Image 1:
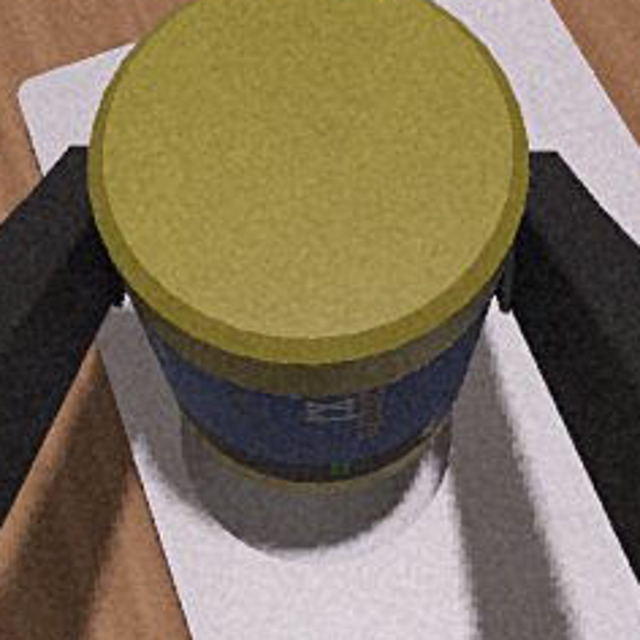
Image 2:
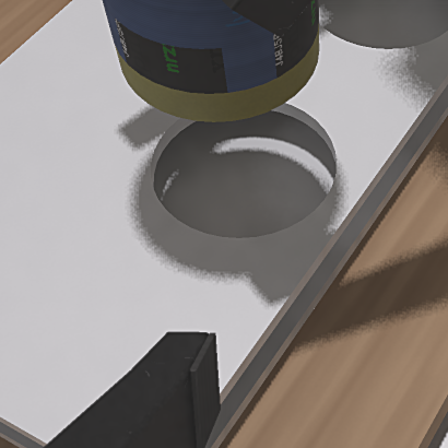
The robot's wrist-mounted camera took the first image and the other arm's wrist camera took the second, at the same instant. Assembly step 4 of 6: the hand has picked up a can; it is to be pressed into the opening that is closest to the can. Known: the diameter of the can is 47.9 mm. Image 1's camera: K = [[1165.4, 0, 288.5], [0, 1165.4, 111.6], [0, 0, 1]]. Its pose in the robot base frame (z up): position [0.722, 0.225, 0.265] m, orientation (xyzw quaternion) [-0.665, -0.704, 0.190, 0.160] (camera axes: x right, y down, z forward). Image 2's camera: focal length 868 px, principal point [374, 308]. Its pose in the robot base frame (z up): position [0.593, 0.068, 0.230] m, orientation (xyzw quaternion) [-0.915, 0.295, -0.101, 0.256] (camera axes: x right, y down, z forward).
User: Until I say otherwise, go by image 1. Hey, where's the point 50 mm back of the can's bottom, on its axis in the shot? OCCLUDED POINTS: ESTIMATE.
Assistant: [310, 221]

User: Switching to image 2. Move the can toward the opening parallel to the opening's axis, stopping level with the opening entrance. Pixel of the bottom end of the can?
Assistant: [238, 165]

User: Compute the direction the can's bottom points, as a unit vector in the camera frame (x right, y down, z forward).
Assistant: [-0.04, 0.53, 0.85]

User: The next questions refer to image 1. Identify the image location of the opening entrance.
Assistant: [315, 418]

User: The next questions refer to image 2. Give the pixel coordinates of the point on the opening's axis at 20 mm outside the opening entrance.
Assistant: [237, 113]

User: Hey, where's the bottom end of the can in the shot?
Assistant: [221, 55]

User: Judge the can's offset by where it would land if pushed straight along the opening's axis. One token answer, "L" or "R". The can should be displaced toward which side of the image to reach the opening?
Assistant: R

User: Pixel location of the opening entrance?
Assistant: [244, 163]

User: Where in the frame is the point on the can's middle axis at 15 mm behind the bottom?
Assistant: [214, 5]

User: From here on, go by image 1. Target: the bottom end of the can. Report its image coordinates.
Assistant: [315, 343]

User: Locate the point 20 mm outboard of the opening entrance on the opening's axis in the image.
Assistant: [314, 389]

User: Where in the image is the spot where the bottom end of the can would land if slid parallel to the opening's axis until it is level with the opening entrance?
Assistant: [317, 408]

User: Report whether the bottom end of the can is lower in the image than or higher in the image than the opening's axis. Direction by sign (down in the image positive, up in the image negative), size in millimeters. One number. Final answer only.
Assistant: -1.9

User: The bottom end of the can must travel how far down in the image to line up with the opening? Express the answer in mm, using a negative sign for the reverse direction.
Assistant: 1.9
